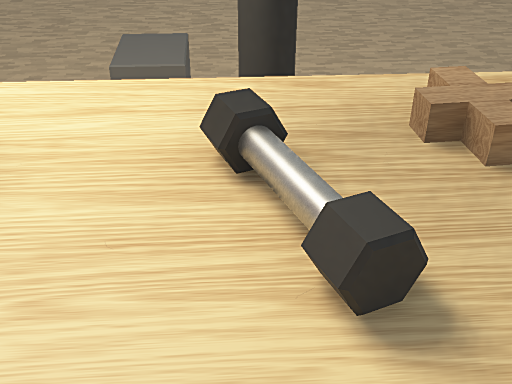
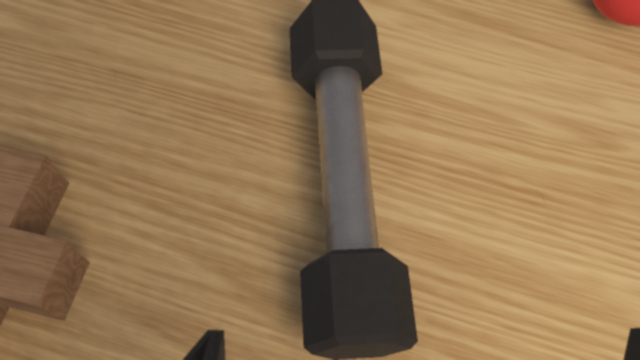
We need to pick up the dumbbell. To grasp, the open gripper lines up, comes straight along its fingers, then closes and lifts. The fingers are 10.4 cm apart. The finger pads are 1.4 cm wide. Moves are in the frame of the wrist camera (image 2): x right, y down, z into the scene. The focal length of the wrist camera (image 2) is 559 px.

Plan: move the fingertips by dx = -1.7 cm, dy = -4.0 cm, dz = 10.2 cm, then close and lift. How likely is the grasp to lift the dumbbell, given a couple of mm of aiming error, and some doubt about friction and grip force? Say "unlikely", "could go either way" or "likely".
unlikely
